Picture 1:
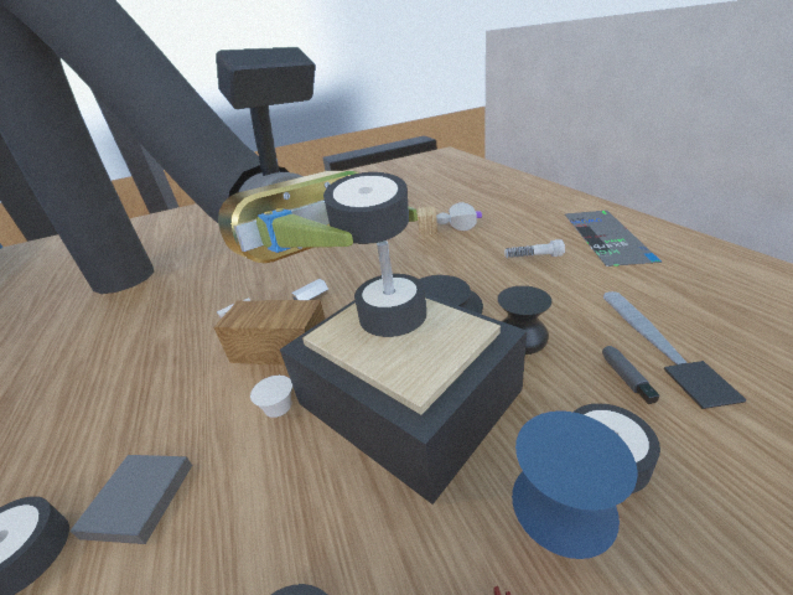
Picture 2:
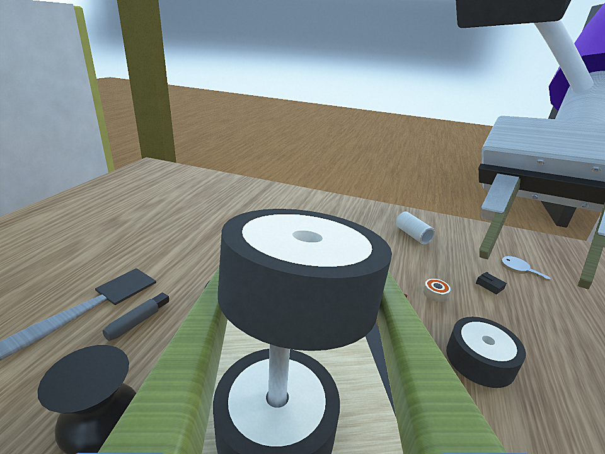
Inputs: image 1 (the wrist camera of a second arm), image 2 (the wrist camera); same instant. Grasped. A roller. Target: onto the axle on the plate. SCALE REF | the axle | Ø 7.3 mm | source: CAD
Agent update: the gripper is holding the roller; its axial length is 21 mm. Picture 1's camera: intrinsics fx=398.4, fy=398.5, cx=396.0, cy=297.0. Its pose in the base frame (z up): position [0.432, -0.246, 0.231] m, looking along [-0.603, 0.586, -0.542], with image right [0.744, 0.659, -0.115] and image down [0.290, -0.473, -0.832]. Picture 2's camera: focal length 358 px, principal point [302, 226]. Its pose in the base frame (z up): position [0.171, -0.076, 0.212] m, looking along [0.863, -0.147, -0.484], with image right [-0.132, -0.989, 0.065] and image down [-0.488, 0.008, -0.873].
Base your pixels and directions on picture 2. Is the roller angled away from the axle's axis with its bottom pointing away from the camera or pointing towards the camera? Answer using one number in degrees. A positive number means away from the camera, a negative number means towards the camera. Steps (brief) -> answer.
Bottom at [297, 299]
20 mm back along its center line: [306, 240]
If it were straight, that would be at [302, 244]
The difference has a component of 5.4 px away from the camera
At about 1.8 px/mm, that's 5.4 / 1.8 = 3.0 mm
Its tail end leans asin(3.0 / 20) = 9° that way, so its bottom points towards the camera
So: -9
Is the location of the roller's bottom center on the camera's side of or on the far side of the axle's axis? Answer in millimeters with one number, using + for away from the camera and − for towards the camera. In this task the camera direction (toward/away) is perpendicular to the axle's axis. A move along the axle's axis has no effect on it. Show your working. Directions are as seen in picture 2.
Picture 2: bottom at [297, 299], axle at [280, 325]
Picture 1: bottom at [369, 222], axle at [382, 241]
Let g be the gap along the axis, d the offset away from picture 2's camera, and s the offset to the right in picture 2
s ≈ 5.0 mm
In picture 2 it looks 8.1 mm out along the axis: 0.71 g + 0.7 d - 0.02 s = 8.1
In picture 1 it looks 13.0 mm out along the axis: 0.91 g - 0.34 d - 0.24 s = 13.0
Solving: g = 14.5 mm, d = -3.0 mm
So: -3.0
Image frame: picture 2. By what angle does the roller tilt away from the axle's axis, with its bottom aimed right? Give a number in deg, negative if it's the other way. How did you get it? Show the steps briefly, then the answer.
Bottom at [297, 299]
20 mm back along its center line: [306, 240]
If it were straight, that would be at [302, 244]
The difference has a component of 4.8 px right
At about 3.45 px/mm, that's 4.8 / 3.45 = 1.4 mm
Its tail end leans asin(1.4 / 20) = 4° that way, so its bottom points left
So: -4
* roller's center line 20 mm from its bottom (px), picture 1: [365, 192]
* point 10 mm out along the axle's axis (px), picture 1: [379, 227]
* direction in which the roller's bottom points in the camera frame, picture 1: [0.07, 0.74, 0.67]
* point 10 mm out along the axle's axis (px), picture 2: [281, 302]
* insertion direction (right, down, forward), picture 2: [-0.07, 0.87, 0.48]
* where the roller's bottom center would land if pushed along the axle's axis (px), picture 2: [295, 332]
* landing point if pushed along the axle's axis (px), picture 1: [373, 243]
